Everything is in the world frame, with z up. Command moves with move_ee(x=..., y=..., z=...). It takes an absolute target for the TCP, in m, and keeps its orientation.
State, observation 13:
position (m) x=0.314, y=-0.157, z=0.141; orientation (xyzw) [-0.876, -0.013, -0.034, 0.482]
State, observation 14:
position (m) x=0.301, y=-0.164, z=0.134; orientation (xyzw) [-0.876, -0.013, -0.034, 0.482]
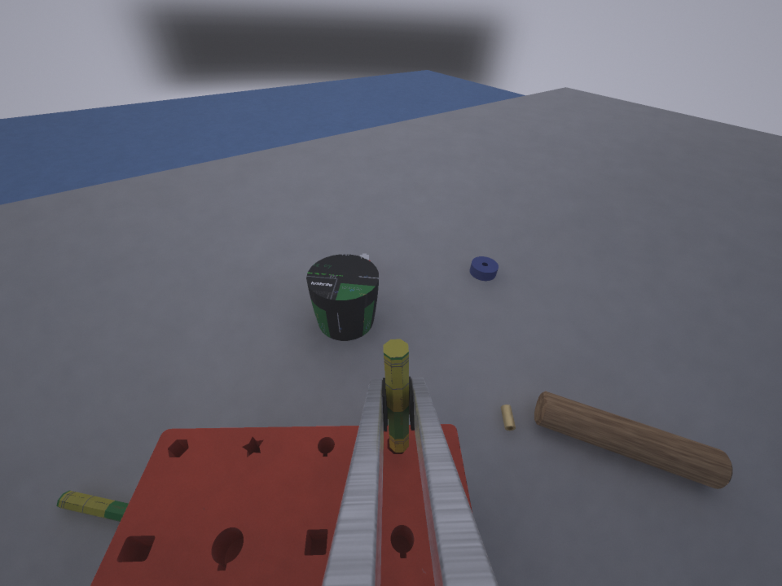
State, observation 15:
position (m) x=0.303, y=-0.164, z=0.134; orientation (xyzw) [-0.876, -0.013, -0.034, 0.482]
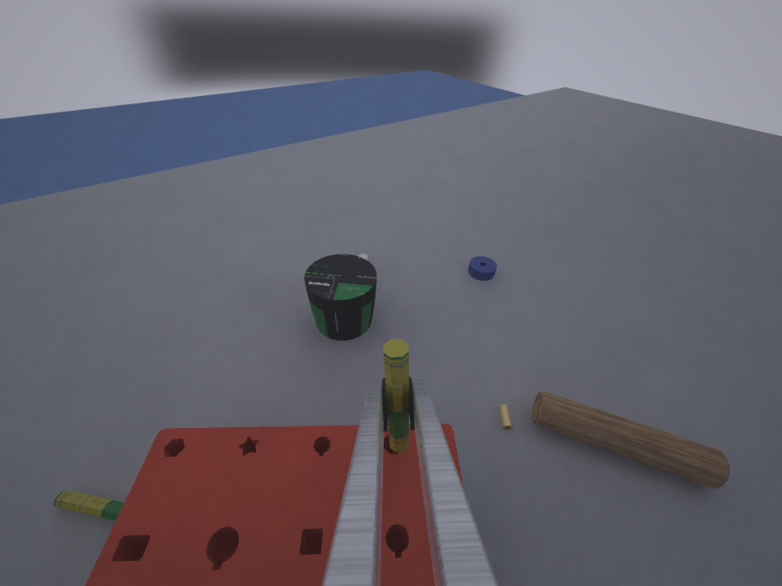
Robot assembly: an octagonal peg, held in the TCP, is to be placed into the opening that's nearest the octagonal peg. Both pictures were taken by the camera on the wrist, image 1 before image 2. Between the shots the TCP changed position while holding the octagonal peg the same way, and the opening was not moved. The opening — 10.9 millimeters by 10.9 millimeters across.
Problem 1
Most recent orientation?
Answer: [-0.876, -0.013, -0.034, 0.482]
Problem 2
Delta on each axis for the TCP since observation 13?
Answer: x=-0.011, y=-0.007, z=-0.007
